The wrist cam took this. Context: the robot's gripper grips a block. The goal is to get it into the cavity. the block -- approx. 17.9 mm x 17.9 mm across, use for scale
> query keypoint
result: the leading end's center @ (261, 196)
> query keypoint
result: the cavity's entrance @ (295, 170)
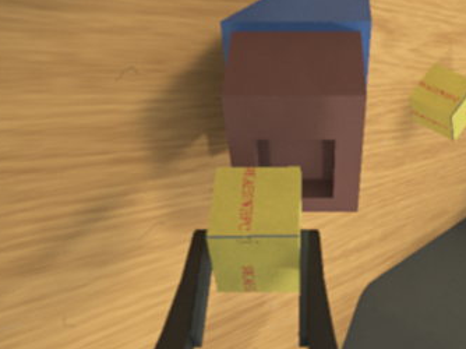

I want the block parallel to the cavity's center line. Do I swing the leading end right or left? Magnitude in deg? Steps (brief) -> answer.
Leading end at (261, 196)
20 mm back along its center line: (256, 266)
If it were straight, that would be at (255, 266)
The difference has a component of 0.4 px right
At about 4.91 px/mm, that's 0.4 / 4.91 = 0.1 mm
Its back end leans asin(0.1 / 20) = 0° that way
So: 0°

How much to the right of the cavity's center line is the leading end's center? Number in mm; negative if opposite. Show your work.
Leading end at (261, 196), cavity at (295, 170)
Gap along the axis ≈ 10.7 mm
Pushed straight in, it lands at (263, 164)
Its miss has a component of 31.8 px left
Scale that way ≈ 4.22 px/mm
Offset = 31.8 / 4.22 = 7.5 mm
So: -7.5

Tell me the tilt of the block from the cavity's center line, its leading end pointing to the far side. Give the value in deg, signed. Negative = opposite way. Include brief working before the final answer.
If it were straight, the block would be seen about 45° from end-on
It's seen about 45° from end-on
Its back end leans 45 - 45 = 0°
So: 0

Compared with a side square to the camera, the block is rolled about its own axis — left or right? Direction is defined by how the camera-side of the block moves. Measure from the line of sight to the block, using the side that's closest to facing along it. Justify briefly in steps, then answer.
Across its leading end, its midline runs from (221, 196) to (300, 196)
Square to the camera, that would run from (221, 193) to (300, 199)
So it's rolled about 7° left
So: left

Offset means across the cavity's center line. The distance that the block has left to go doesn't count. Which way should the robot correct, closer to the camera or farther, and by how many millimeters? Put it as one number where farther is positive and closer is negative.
+1.3 mm

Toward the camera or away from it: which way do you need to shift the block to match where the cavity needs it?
Away

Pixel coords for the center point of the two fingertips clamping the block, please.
(257, 235)

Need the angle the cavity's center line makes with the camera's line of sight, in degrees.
43
